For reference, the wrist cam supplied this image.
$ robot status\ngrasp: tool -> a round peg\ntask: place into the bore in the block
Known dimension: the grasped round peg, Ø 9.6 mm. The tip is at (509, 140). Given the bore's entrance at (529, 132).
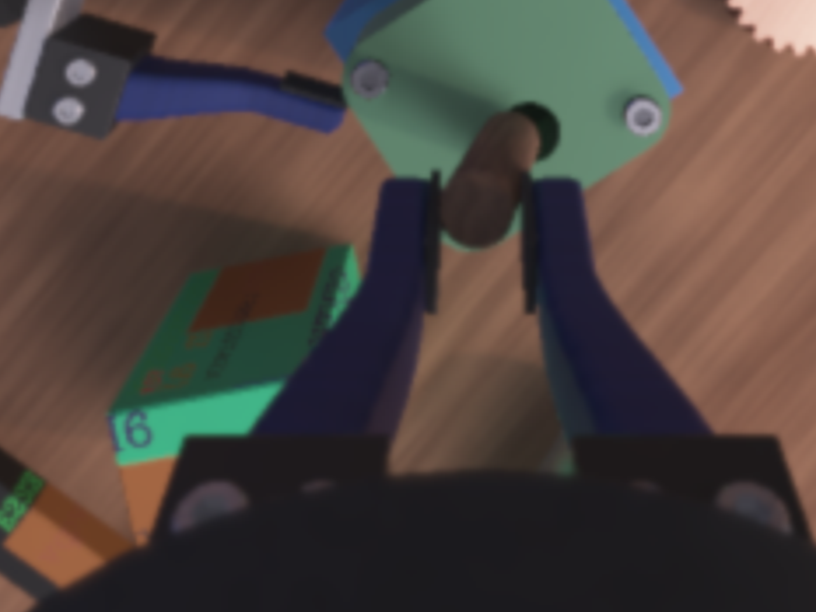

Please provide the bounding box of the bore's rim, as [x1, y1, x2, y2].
[498, 101, 560, 163]

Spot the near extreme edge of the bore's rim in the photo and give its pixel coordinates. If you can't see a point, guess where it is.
(526, 101)

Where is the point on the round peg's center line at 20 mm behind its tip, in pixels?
(492, 174)

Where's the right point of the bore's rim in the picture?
(560, 129)

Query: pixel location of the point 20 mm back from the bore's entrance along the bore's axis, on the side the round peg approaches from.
(536, 184)

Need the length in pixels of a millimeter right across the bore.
6.2

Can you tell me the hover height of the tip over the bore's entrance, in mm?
1.0 mm

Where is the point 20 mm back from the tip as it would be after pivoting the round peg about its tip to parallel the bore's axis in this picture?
(513, 193)

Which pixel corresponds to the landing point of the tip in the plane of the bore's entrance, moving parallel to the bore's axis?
(509, 138)

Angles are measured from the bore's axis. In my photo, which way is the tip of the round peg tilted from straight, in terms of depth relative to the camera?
Away from the camera

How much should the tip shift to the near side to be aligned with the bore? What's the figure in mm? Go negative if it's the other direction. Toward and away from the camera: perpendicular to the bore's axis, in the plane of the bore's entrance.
0.6

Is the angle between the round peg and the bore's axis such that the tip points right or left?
Right

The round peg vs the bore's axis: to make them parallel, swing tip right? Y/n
No
